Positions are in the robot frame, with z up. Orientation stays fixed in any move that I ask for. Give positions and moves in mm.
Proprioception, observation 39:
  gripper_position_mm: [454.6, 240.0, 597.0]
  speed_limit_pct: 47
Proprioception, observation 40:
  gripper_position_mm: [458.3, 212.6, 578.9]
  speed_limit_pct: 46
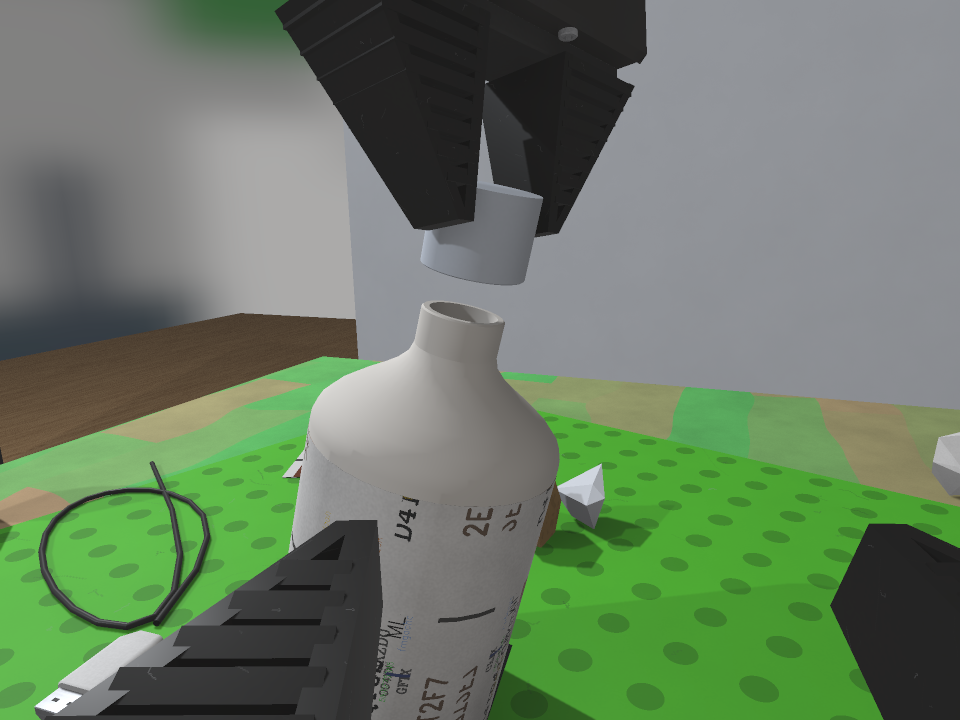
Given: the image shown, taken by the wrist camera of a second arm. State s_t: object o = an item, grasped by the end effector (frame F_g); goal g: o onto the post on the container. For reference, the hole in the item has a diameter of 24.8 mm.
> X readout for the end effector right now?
458.3
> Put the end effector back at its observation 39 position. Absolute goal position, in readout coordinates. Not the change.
[454.6, 240.0, 597.0]
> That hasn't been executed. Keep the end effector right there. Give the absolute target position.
[458.3, 212.6, 578.9]
